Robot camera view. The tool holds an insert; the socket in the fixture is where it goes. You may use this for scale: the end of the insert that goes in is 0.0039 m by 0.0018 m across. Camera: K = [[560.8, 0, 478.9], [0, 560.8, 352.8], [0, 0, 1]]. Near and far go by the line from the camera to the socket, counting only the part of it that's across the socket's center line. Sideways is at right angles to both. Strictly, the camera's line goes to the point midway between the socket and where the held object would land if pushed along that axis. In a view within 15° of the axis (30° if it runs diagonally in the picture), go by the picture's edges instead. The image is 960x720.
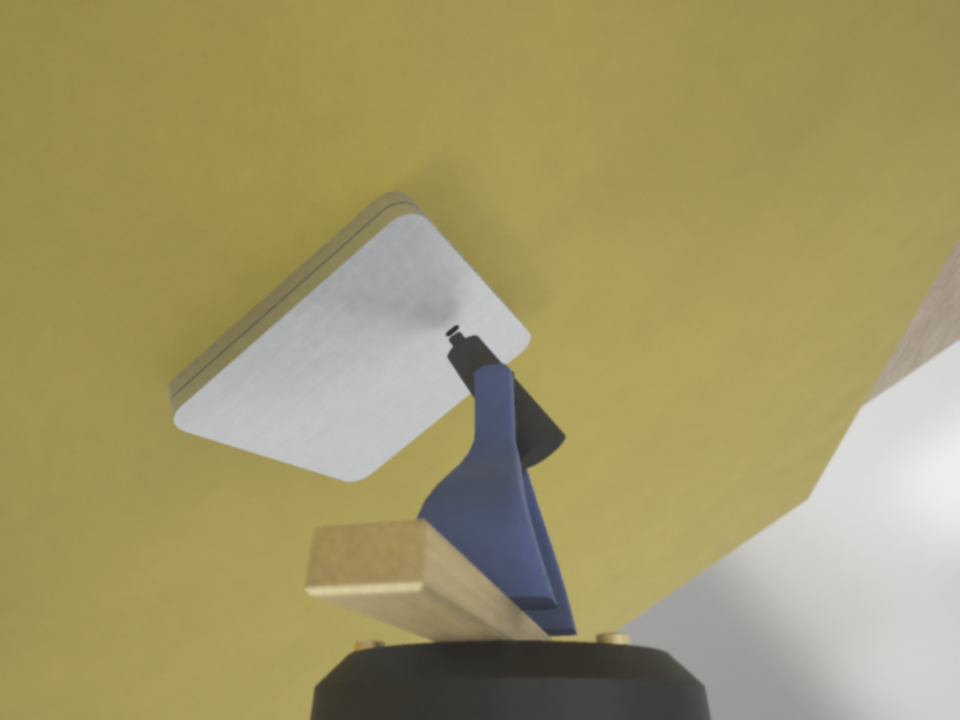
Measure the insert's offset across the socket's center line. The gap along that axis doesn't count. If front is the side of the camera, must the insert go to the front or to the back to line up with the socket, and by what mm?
To the back, 1 mm.
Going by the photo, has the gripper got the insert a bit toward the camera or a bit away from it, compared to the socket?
A bit toward the camera, 1 mm.
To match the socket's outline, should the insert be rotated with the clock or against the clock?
against
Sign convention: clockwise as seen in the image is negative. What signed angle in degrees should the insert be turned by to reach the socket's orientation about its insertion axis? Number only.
12.5
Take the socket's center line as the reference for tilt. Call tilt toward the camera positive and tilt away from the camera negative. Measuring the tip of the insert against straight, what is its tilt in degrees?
-2.5°
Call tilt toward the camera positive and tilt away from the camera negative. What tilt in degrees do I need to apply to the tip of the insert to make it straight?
+2.5°
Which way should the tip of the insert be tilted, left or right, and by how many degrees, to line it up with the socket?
Right, 3.0 degrees
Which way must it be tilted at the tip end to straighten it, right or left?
right
